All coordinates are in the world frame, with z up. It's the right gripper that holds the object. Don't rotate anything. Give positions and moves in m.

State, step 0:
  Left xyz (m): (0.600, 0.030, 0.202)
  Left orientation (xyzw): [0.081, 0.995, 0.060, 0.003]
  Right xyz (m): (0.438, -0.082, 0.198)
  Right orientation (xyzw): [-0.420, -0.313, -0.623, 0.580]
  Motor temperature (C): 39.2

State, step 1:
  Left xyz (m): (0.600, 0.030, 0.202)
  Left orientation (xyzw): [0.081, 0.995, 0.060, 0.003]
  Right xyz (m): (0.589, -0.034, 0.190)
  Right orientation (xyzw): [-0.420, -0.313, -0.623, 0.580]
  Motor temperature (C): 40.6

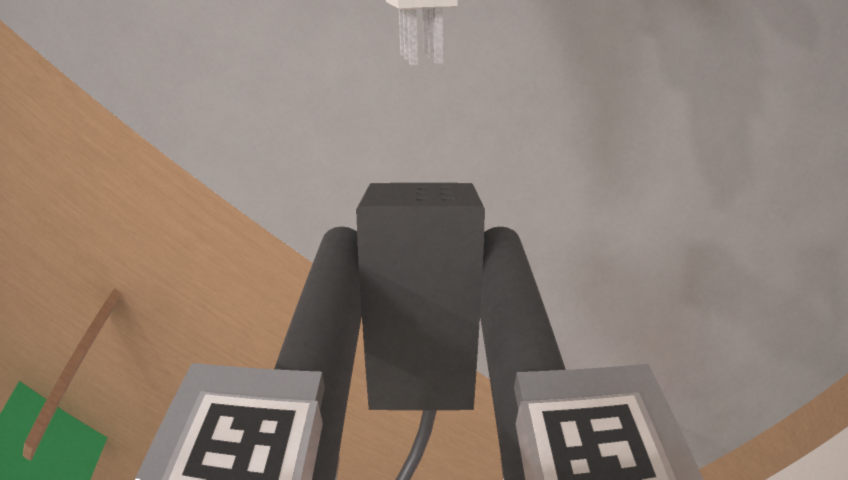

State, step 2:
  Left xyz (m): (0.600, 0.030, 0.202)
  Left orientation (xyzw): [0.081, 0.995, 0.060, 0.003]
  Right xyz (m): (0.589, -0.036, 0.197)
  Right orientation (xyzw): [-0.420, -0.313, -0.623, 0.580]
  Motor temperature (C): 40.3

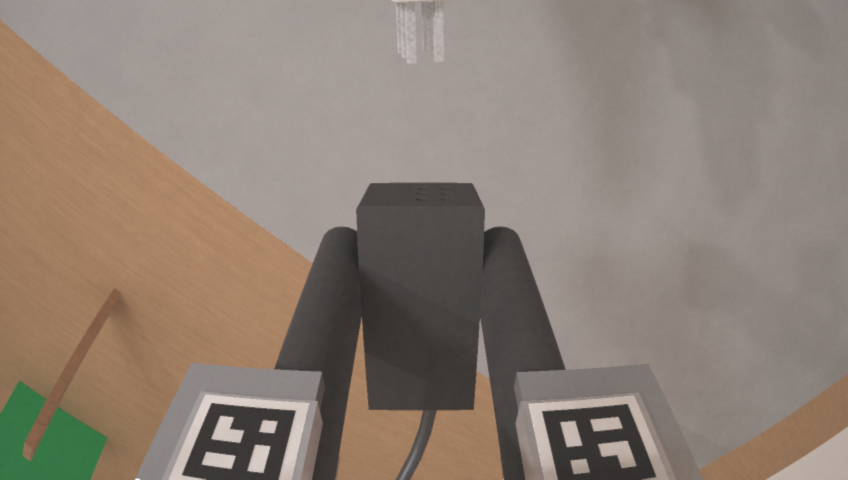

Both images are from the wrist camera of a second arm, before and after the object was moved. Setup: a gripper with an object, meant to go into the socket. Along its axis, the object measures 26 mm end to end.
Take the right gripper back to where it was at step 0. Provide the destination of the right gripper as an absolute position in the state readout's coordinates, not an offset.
(0.438, -0.082, 0.198)

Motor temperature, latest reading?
40.3 C

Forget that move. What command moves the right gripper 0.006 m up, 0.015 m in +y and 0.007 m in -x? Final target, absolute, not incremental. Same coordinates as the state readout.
(0.582, -0.021, 0.203)
